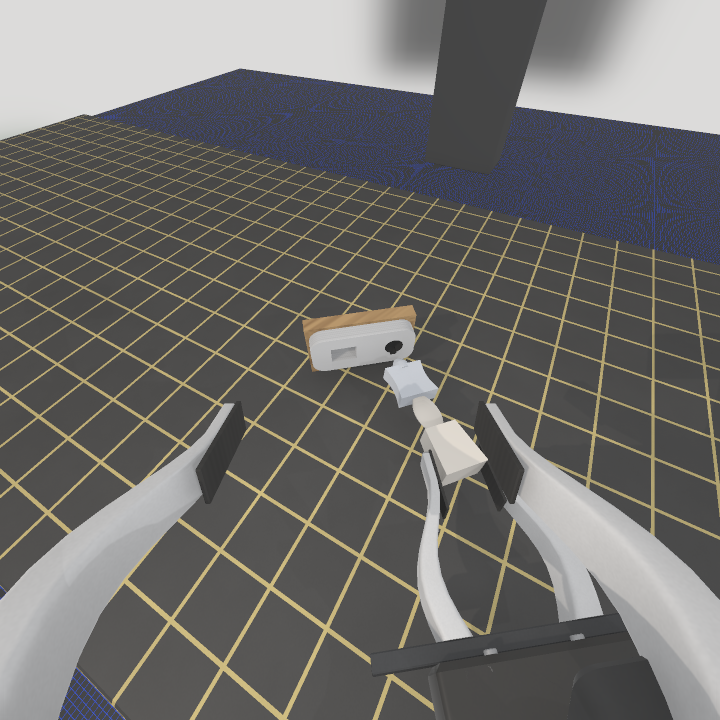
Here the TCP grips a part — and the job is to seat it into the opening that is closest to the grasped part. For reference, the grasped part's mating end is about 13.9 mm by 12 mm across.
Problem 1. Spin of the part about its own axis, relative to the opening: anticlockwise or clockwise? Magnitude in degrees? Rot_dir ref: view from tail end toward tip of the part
Clockwise, 6°

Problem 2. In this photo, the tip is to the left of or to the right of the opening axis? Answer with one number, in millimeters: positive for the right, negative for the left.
-1

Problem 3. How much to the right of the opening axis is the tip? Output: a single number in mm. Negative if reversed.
-1

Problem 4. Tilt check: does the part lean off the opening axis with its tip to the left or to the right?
Left

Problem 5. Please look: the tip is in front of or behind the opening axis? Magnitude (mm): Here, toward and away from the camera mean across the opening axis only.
Behind, 3 mm
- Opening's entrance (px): (393, 346)
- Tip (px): (397, 361)
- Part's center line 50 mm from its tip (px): (430, 417)
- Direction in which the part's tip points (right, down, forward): [-0.35, -0.72, 0.61]
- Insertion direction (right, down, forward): [-0.18, -0.77, 0.61]
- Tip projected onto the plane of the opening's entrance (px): (393, 349)
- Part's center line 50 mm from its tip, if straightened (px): (417, 422)
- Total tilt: 10°
